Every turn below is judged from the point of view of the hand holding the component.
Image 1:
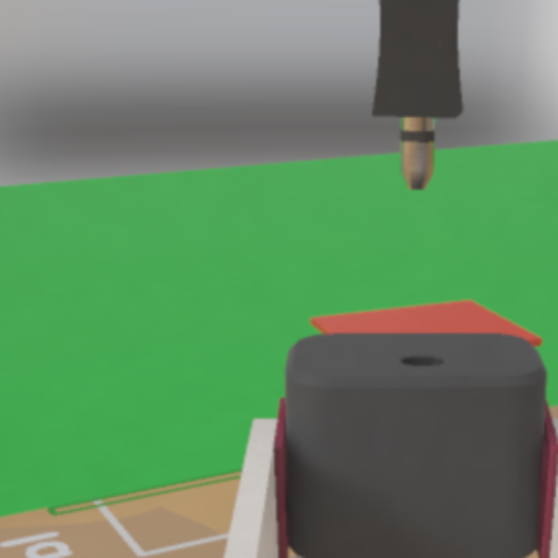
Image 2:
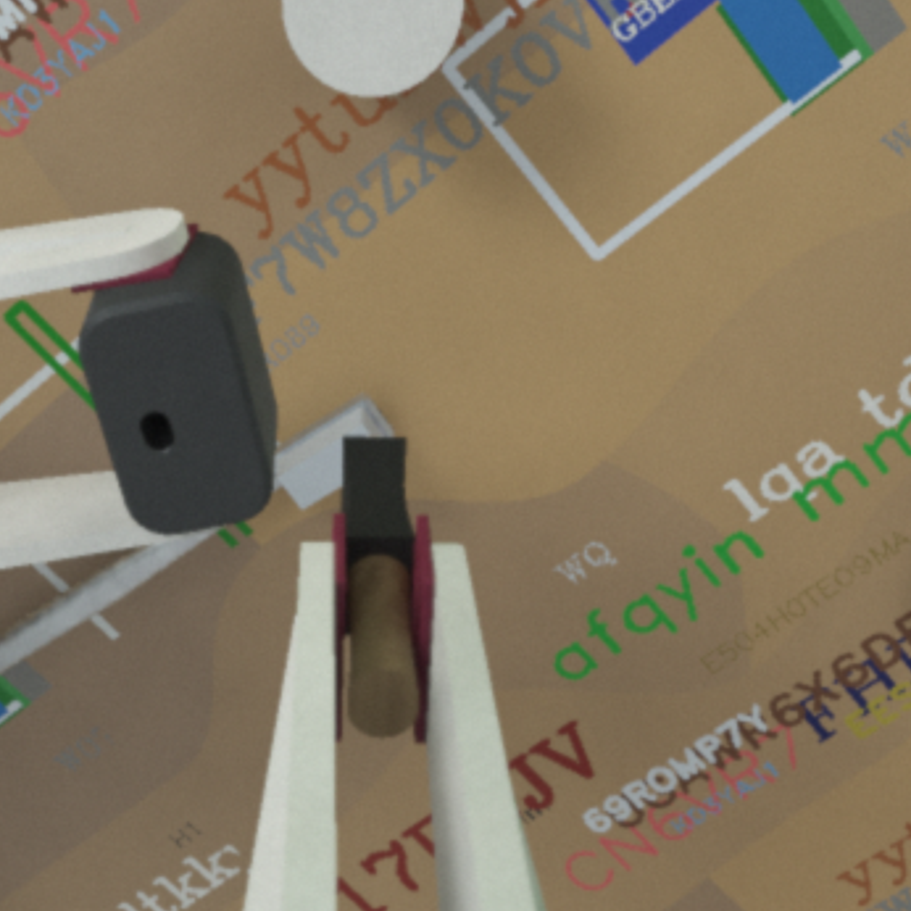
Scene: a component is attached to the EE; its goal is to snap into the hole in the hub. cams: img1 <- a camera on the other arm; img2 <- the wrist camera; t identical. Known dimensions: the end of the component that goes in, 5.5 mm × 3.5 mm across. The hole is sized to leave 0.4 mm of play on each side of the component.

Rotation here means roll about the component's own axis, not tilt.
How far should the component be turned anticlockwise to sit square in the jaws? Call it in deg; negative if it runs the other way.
0.0
